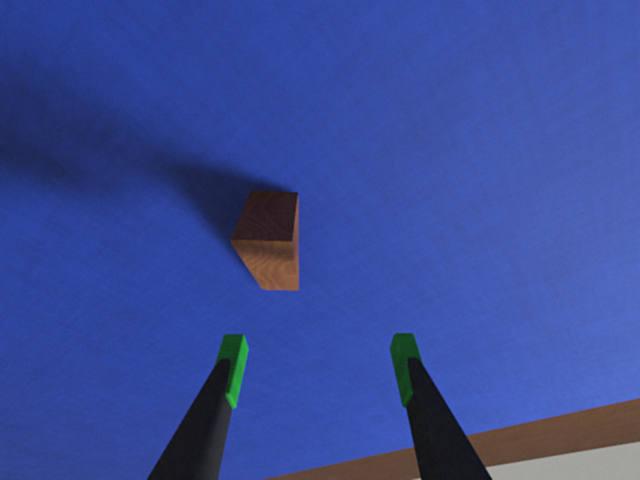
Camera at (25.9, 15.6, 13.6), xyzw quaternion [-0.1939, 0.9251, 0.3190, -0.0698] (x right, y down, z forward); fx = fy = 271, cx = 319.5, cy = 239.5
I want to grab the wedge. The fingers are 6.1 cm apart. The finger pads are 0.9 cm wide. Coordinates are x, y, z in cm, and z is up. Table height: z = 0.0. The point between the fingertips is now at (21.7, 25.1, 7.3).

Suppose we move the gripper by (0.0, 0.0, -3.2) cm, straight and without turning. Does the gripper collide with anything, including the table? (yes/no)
no

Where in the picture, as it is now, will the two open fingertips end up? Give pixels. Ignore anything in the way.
(259, 284) and (377, 283)

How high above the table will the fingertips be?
4.0 cm

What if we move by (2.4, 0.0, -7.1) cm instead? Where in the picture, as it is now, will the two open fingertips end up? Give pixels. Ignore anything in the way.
(231, 225) and (332, 225)

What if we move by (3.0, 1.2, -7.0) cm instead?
(218, 237) and (316, 237)
